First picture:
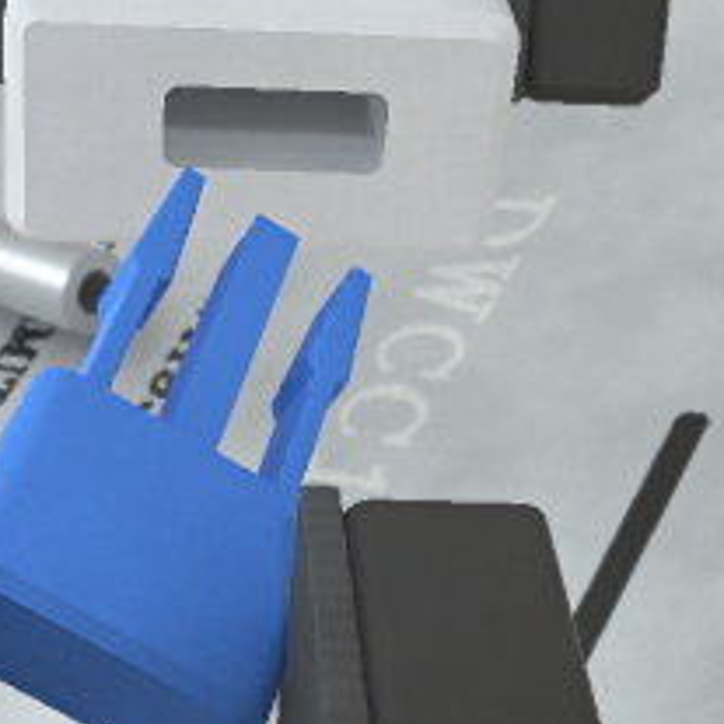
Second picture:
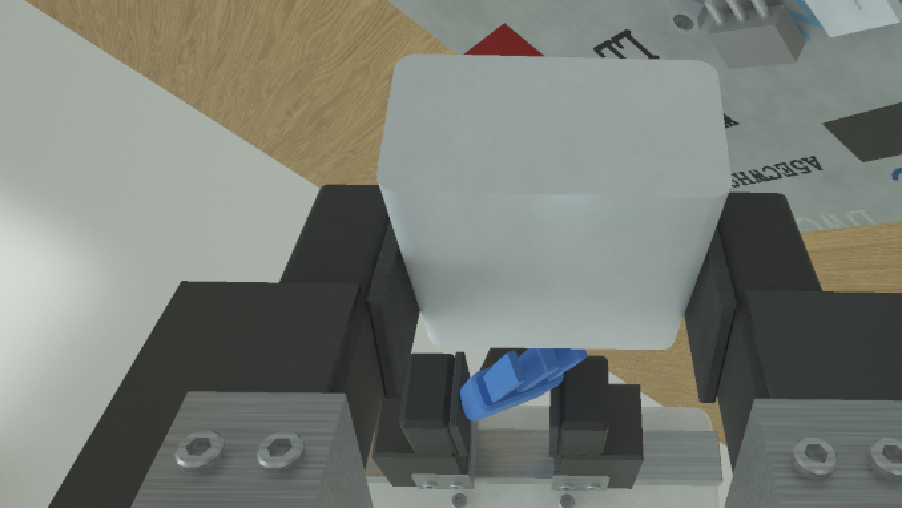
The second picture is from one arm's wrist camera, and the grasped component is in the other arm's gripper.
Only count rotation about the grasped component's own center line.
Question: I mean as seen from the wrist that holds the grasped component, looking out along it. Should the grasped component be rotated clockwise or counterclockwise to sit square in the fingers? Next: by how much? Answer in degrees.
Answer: 23 degrees counterclockwise

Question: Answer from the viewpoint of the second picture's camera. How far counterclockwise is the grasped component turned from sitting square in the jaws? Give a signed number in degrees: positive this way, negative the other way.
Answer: 23

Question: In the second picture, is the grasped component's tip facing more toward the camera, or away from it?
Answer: toward
